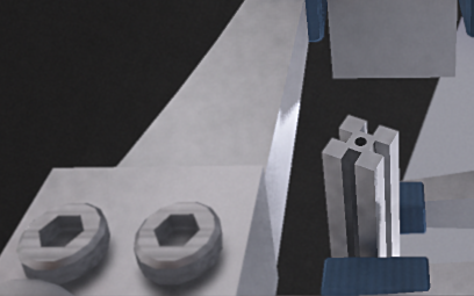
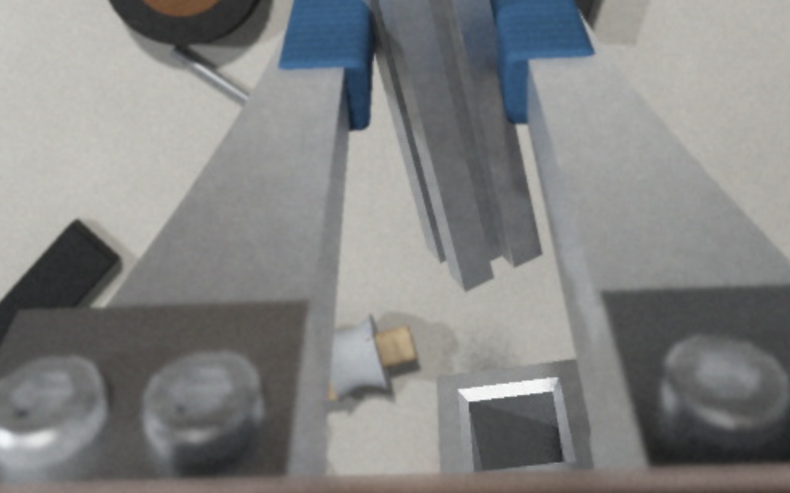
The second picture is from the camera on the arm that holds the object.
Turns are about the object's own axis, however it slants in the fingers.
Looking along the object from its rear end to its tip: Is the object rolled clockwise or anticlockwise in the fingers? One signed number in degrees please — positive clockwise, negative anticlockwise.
-23.9

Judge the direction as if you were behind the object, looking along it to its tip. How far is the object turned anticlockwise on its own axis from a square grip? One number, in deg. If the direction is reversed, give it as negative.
23.9

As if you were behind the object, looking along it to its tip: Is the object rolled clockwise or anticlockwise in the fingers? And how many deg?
Anticlockwise, 23.9°
